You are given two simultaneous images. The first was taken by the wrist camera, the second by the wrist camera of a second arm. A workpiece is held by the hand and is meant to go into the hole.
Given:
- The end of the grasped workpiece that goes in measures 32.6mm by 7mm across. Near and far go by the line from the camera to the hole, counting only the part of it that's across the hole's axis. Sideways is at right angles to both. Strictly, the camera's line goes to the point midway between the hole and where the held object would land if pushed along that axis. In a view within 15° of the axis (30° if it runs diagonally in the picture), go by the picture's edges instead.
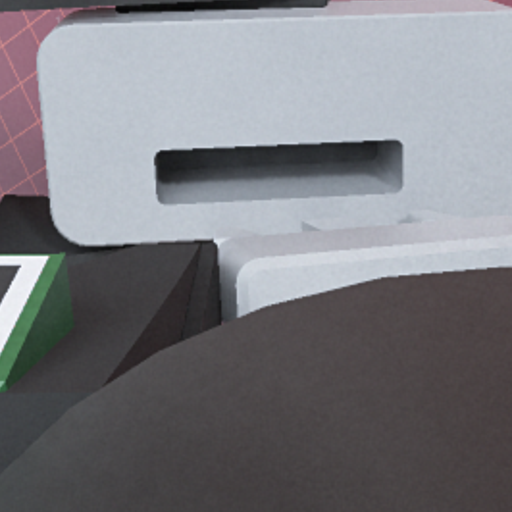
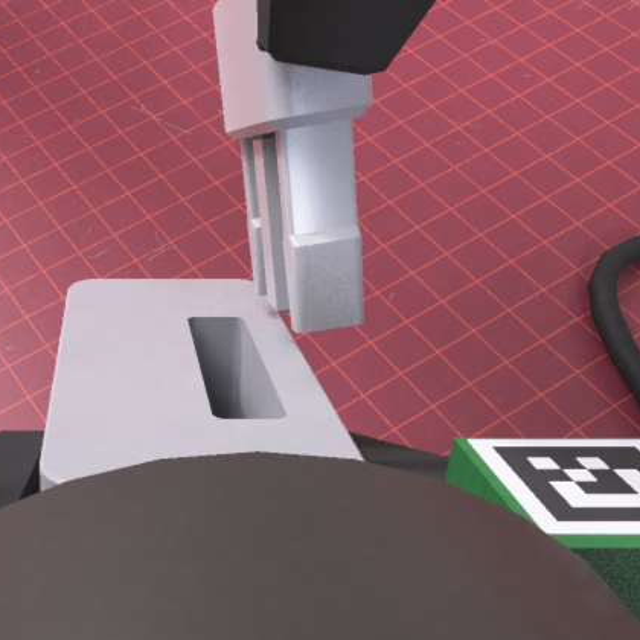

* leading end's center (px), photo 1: [325, 244]
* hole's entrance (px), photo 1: [281, 172]
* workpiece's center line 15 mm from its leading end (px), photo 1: [358, 261]
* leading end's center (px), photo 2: [302, 306]
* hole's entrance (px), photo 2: [230, 360]
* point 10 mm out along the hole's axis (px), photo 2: [235, 274]
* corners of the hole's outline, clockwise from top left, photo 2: [186, 316], [242, 316], [289, 418], [213, 418]
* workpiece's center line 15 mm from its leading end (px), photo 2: [291, 174]
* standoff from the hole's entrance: 5 mm
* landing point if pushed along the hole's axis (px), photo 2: [298, 345]
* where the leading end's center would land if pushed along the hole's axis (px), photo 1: [321, 233]
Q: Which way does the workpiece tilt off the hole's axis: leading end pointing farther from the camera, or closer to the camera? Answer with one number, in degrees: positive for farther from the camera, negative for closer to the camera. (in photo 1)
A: 5
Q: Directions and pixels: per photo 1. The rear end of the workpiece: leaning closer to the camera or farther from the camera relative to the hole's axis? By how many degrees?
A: 5° closer
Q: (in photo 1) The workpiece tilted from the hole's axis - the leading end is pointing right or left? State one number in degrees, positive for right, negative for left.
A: -10
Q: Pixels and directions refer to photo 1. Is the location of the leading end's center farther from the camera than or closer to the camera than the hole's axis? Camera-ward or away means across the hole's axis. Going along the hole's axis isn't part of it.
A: farther
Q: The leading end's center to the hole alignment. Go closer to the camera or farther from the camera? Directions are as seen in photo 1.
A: closer
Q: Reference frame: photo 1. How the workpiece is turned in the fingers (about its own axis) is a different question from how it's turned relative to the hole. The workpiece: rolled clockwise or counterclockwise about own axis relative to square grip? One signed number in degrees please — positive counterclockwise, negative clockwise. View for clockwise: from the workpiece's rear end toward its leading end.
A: 2
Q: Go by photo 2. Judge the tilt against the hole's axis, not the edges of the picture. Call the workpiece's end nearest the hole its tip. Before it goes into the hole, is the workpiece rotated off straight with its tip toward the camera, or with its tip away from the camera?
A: It's rotated with its tip toward the camera.
